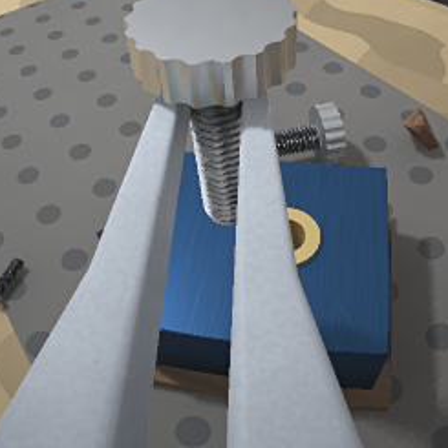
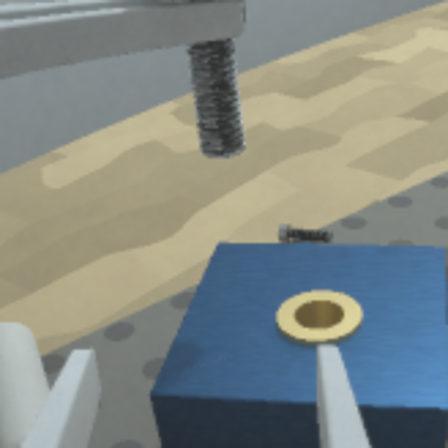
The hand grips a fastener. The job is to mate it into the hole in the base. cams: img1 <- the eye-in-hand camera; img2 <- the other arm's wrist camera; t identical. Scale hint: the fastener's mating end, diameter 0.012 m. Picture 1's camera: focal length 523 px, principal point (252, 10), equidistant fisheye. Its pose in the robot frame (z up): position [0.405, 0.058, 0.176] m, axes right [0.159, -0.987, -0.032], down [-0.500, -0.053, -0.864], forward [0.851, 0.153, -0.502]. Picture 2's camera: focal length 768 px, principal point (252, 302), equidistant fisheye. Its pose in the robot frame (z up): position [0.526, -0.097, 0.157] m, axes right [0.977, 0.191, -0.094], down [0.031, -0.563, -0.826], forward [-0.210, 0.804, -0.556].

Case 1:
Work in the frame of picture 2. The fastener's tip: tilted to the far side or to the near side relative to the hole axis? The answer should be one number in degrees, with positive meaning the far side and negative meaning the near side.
-0.6
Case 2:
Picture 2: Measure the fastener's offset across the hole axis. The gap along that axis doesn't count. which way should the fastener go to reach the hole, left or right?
right
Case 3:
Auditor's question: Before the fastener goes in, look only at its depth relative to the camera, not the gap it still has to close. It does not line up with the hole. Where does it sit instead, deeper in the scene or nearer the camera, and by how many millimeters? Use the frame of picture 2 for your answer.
Deeper in the scene, 14 mm
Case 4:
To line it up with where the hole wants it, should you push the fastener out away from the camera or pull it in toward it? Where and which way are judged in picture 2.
Pull in
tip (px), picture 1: (230, 206)
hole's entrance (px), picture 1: (283, 235)
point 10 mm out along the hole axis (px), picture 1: (284, 216)
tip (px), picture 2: (223, 150)
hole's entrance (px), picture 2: (319, 314)
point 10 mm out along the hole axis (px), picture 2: (317, 282)
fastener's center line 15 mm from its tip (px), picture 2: (216, 94)
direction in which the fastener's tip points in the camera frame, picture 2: [0.10, 0.83, 0.55]
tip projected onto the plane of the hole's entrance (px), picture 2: (240, 291)
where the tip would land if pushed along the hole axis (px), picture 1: (240, 295)
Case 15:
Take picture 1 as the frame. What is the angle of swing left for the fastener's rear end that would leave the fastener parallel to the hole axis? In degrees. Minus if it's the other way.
-0.6
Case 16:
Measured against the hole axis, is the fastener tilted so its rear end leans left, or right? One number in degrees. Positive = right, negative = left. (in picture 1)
-0.6
